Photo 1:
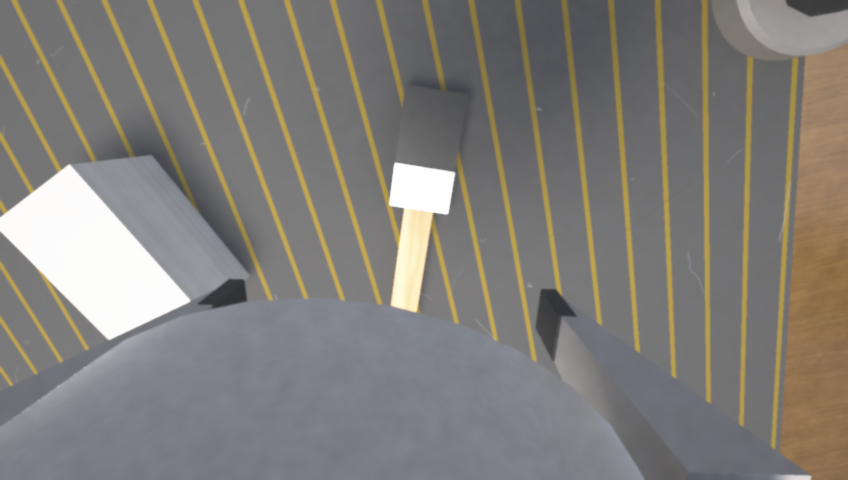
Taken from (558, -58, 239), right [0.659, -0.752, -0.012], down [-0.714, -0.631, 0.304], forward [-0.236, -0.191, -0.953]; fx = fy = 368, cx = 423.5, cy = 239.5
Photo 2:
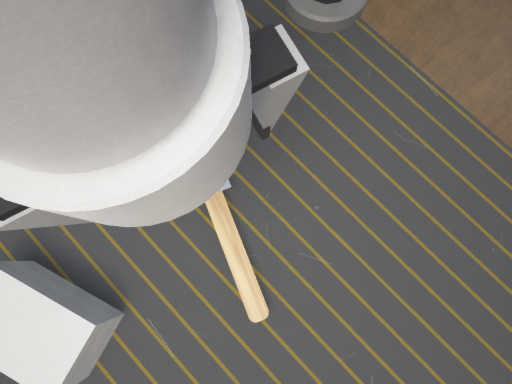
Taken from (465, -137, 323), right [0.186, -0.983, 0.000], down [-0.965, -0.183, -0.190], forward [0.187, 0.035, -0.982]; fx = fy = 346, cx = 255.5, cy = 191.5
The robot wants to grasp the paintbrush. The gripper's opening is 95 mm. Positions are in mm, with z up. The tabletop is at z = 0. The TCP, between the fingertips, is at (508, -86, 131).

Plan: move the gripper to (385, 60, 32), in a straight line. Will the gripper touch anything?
Yes

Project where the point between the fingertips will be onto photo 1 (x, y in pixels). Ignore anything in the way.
(83, 216)

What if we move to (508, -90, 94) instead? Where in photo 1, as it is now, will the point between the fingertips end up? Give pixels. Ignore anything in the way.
(407, 269)

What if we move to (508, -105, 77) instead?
(434, 273)

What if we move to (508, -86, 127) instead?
(393, 299)

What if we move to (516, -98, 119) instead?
(436, 292)

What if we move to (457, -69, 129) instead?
(265, 366)

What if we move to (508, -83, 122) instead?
(388, 287)

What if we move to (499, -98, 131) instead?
(404, 341)

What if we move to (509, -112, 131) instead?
(451, 346)
